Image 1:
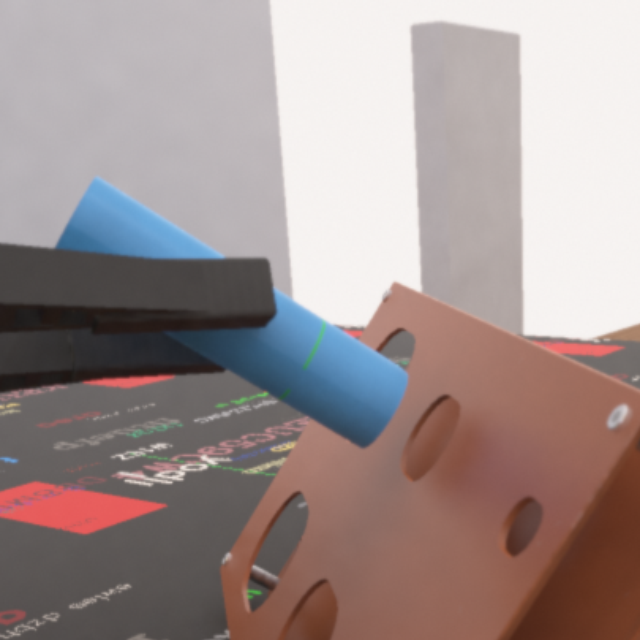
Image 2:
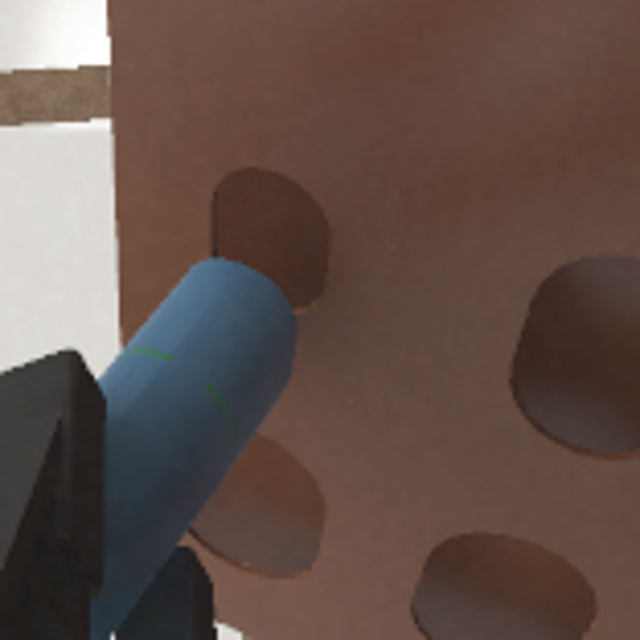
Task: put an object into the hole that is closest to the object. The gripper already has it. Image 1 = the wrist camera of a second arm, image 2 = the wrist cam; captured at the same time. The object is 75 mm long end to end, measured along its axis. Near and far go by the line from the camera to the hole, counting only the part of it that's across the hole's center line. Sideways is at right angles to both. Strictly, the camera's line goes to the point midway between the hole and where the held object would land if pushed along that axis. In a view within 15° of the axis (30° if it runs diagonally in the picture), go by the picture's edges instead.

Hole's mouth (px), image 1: [429, 437]
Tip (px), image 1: [380, 406]
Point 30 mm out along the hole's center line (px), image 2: [173, 367]
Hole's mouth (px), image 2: [268, 244]
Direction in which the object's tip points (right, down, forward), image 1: [0.81, 0.45, 0.37]
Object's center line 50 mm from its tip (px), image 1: [182, 286]

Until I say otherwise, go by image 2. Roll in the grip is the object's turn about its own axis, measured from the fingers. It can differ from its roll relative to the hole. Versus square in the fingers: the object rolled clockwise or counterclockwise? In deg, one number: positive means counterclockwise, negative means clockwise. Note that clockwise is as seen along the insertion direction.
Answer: -26

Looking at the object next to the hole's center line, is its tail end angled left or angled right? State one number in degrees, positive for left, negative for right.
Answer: 0

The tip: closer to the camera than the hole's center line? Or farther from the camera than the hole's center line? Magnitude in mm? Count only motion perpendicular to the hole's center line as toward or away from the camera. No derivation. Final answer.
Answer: Farther, 8 mm

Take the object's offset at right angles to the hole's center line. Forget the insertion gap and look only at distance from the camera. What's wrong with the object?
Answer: Too far from the camera.
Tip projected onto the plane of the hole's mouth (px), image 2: [268, 289]
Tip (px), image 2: [237, 330]
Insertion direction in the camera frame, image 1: [0.81, 0.45, 0.37]

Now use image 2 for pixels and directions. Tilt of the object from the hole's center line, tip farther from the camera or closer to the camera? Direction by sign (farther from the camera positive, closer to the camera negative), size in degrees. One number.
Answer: 0
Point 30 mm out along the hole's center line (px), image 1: [314, 367]
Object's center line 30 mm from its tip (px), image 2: [136, 463]
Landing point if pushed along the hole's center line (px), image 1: [419, 430]
